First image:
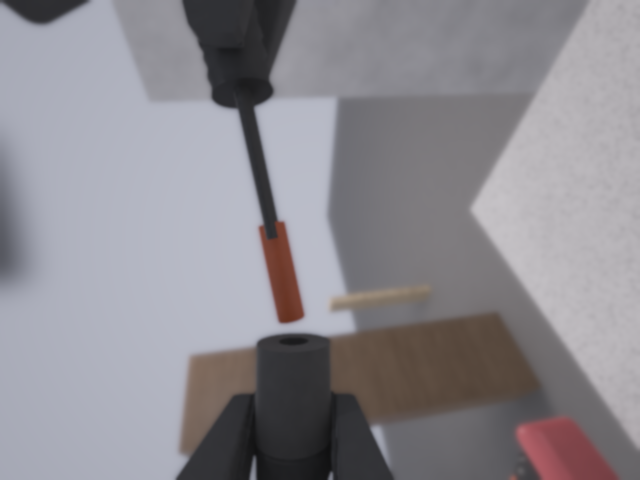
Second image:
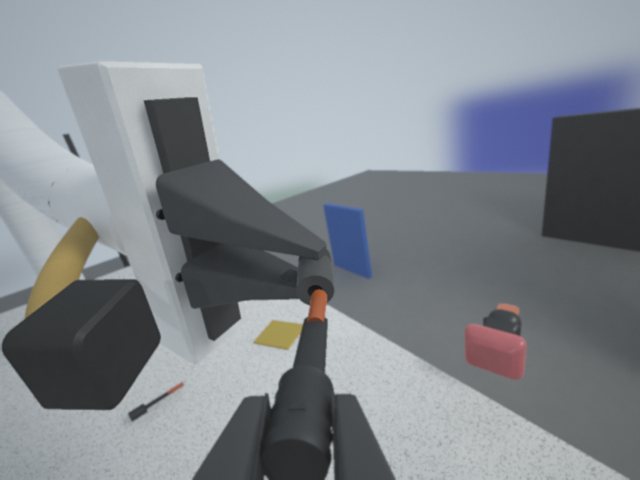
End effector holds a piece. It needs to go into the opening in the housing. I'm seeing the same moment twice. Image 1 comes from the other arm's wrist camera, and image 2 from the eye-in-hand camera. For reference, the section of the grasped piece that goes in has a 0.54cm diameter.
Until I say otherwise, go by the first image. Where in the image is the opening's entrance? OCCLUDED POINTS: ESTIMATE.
(293,341)
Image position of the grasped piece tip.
(291,319)
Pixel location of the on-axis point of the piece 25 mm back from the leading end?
(264,193)
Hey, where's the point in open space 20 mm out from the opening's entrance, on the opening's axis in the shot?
(293,235)
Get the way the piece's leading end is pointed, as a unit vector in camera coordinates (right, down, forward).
[0.21, 0.98, 0.01]
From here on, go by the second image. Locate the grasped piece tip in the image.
(319,296)
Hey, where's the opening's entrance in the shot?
(315,291)
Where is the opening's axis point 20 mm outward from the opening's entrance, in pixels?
(315,330)
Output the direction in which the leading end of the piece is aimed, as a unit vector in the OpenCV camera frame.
[0.06, -0.27, 0.96]
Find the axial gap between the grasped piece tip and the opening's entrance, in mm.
3.7
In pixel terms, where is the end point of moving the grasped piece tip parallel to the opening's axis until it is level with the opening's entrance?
(319,290)
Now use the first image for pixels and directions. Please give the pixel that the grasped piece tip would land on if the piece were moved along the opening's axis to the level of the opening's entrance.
(291,339)
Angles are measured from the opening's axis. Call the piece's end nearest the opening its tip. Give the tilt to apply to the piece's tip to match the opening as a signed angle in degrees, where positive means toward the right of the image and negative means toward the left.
-12°
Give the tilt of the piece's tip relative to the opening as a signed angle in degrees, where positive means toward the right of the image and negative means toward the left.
+12°
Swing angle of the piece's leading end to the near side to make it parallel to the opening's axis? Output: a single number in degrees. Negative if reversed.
3
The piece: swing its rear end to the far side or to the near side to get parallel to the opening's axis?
far side
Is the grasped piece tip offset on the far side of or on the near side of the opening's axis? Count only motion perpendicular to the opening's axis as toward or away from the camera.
far side
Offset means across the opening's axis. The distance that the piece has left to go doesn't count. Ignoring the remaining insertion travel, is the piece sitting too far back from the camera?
Yes.
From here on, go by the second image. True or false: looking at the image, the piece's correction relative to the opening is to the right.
False
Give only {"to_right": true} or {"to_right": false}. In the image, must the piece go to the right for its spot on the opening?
{"to_right": false}
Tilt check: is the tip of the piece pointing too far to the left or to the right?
right
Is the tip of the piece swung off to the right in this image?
Yes.
